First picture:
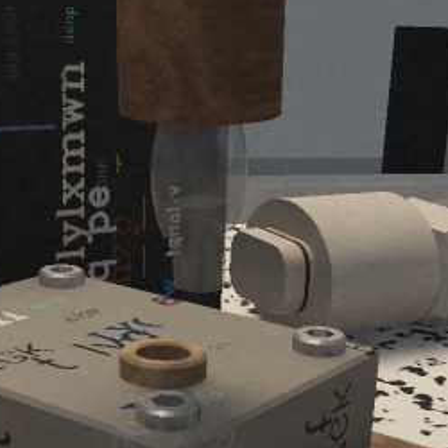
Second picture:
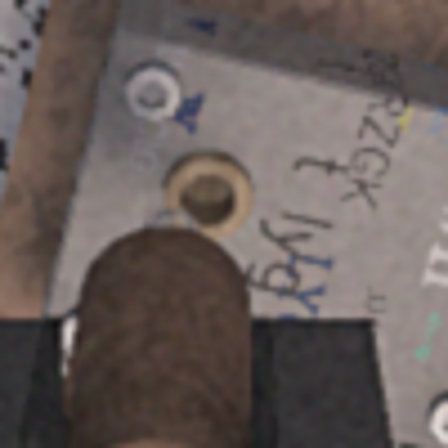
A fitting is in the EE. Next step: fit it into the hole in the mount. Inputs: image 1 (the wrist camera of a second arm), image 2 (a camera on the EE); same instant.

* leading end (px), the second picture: (168, 232)
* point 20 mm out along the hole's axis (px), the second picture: (205, 285)
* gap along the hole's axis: 8 mm
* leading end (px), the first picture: (199, 285)
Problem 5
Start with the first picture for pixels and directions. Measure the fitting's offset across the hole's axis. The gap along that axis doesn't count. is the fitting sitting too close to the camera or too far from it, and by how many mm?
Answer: too close to the camera, 2 mm
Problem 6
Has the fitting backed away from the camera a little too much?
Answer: No
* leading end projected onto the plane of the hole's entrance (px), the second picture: (170, 199)
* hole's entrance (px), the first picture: (163, 350)
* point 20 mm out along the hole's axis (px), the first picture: (168, 170)
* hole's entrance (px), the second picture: (207, 201)
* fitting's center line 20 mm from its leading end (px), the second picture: (164, 314)
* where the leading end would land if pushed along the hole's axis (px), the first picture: (196, 356)
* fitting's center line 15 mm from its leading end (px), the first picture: (200, 144)
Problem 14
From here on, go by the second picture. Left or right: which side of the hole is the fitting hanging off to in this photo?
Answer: left
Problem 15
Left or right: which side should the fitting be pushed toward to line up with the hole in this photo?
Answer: right
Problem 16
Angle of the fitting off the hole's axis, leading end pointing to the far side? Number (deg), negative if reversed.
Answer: 3
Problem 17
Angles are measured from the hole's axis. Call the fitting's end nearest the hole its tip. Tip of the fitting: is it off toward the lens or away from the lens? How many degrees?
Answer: Away from the lens, 3°
